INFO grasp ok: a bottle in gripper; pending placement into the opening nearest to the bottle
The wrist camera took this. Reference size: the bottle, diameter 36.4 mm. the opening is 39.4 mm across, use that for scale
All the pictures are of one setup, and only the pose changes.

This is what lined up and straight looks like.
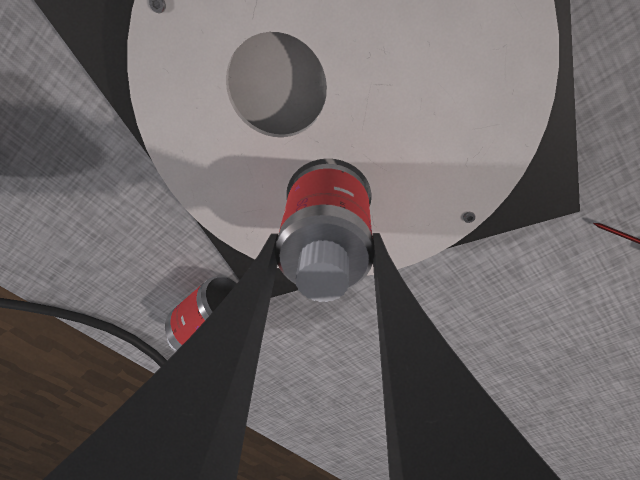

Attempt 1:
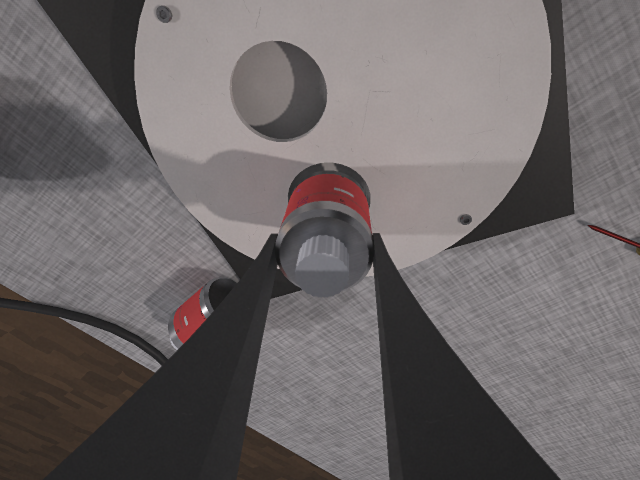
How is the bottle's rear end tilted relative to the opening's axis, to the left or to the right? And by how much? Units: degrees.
Left, 0.5°
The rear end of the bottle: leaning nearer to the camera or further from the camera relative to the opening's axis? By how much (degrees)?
Nearer, 7.0°
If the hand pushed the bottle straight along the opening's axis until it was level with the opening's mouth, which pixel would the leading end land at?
x=329, y=202
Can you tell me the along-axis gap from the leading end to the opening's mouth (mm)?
4 mm
